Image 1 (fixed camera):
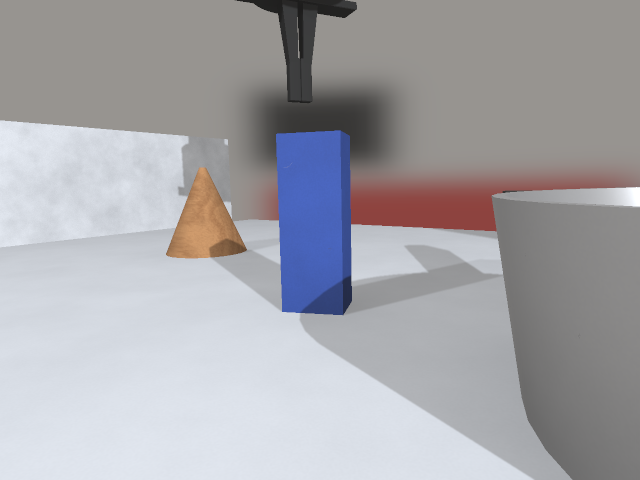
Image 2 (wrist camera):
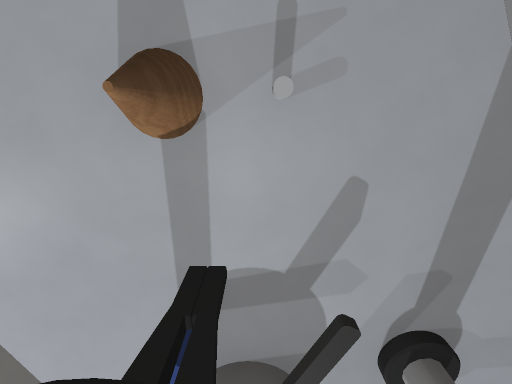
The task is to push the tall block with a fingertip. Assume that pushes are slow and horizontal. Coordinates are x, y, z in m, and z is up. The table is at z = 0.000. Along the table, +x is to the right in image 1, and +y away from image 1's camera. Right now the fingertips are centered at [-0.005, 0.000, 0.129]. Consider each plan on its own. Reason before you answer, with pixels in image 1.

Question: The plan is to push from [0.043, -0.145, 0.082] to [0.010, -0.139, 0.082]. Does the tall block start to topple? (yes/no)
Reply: Center of mass: [316, 222]
Path: [387, 144] to [320, 147]
The push is 0.082 m up, and the edge of the base is 0.016 m past the center of mass.
Tipping takes table friction over about 0.2, and most tables have more.
Answer: yes

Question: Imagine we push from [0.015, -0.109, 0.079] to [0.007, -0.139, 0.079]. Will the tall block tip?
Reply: Center of mass: [316, 222]
Path: [328, 157] to [314, 154]
The push is 0.079 m up, and the edge of the base is 0.013 m past the center of mass.
Tipping takes table friction over about 0.2, and most tables have more.
Answer: Yes.
